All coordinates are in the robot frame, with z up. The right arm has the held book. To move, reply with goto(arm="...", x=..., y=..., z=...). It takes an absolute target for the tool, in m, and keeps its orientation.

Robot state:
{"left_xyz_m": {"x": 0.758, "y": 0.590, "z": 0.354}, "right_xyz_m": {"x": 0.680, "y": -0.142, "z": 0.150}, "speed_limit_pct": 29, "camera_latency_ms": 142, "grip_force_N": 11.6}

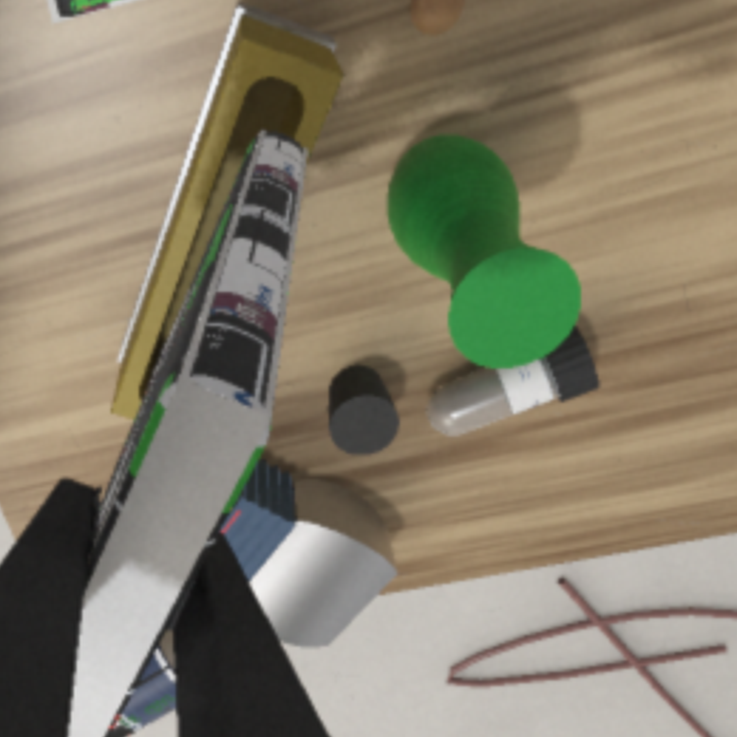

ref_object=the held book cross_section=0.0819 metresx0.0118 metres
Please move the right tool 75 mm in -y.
goto(arm="right", x=0.680, y=-0.217, z=0.150)
